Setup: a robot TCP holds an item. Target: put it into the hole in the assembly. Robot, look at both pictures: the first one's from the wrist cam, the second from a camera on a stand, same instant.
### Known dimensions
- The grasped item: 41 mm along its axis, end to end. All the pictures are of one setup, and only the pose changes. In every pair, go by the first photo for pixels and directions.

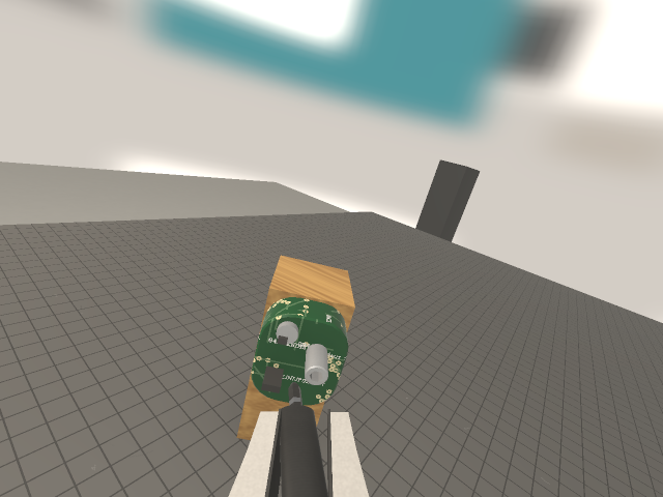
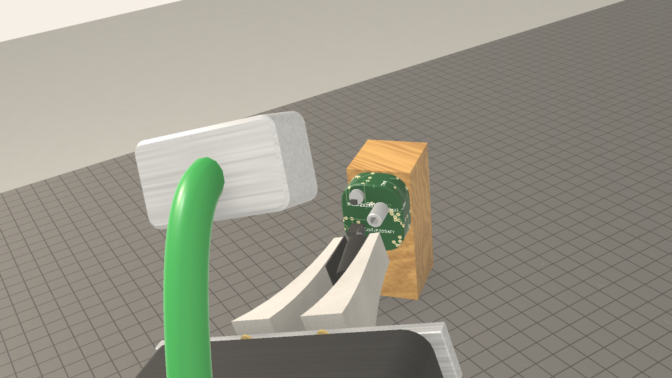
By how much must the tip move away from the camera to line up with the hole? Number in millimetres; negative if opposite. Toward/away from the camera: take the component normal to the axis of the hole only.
-3
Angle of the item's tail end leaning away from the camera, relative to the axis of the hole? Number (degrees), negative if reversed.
1.7
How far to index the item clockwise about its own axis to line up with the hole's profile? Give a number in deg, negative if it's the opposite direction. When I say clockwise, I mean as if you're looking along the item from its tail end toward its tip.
0.8
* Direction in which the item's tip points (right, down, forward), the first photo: [-0.15, -0.37, 0.92]

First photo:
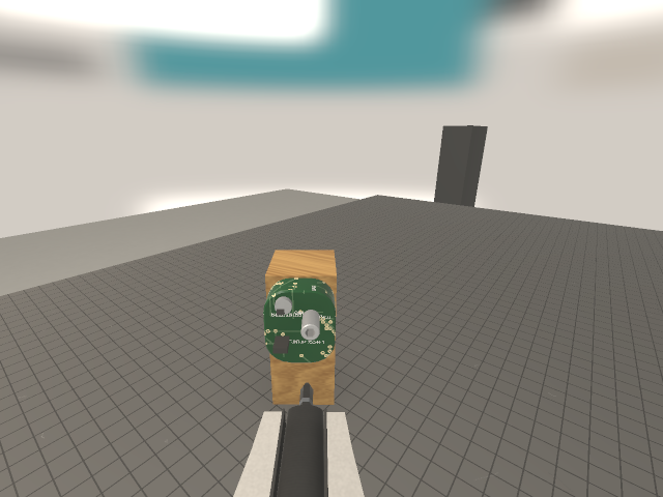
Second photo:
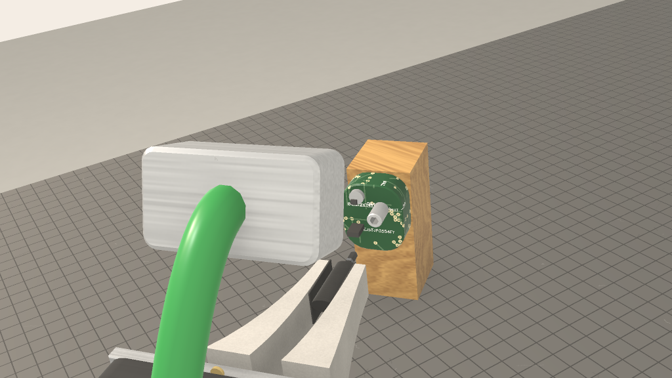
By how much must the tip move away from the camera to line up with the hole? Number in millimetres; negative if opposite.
0
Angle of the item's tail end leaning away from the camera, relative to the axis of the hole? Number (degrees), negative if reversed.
0.0
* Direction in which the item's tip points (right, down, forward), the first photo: [0.01, -0.34, 0.94]

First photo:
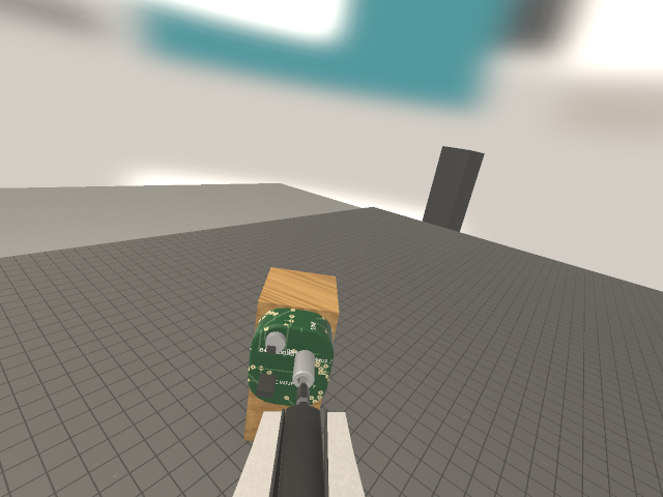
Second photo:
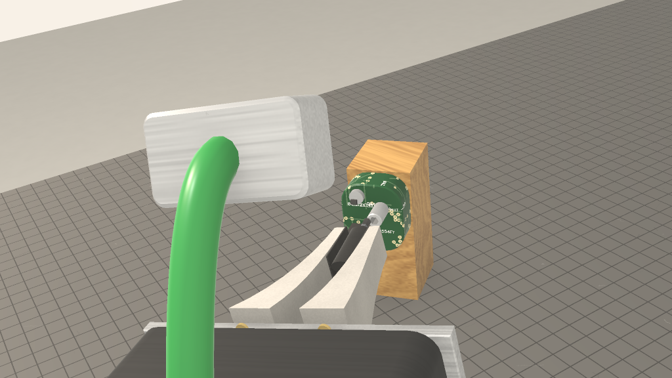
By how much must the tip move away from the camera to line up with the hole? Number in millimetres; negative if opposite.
5
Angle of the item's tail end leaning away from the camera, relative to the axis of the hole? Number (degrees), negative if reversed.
0.1
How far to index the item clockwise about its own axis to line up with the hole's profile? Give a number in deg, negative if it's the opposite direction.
0.5
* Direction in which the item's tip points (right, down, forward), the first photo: [-0.04, -0.35, 0.94]

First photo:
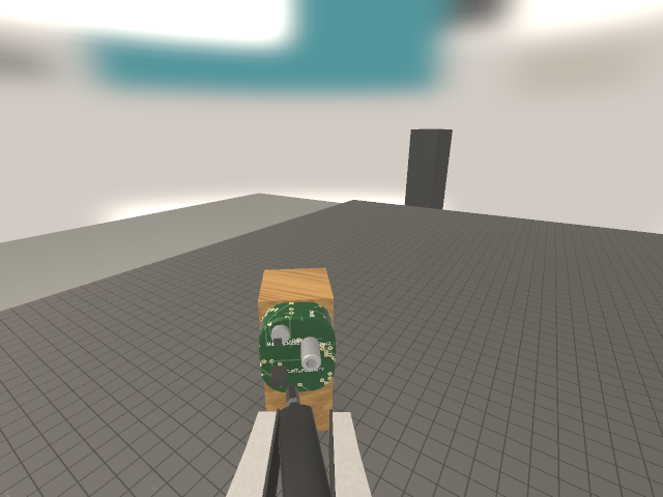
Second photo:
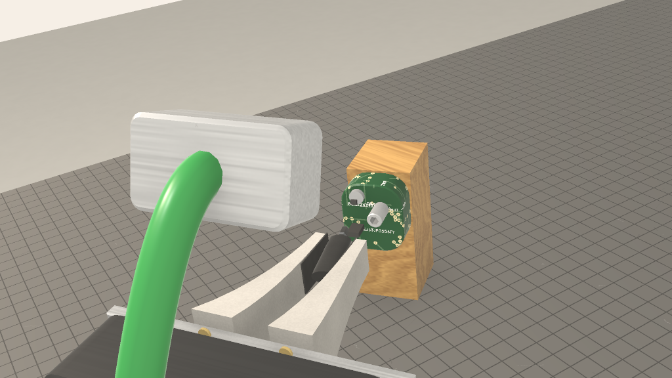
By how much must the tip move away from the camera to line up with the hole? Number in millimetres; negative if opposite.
6
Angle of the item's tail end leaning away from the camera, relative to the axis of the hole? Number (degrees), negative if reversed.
-0.5
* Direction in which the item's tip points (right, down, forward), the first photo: [-0.18, -0.32, 0.93]

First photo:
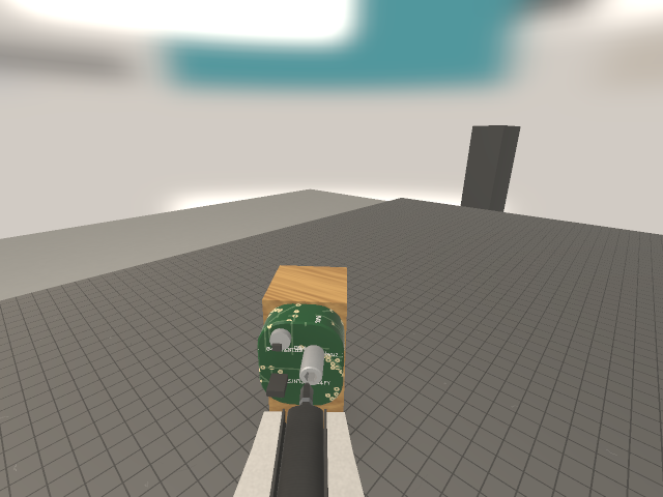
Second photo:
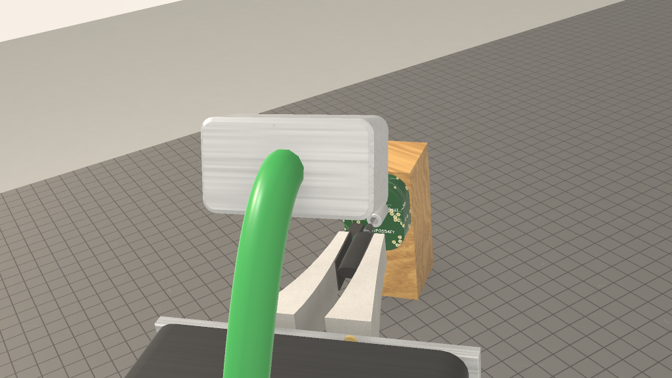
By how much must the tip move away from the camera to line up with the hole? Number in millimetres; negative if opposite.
-1
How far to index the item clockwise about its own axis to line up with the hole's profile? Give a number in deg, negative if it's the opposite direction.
0.0
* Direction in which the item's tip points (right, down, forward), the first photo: [0.01, -0.34, 0.94]
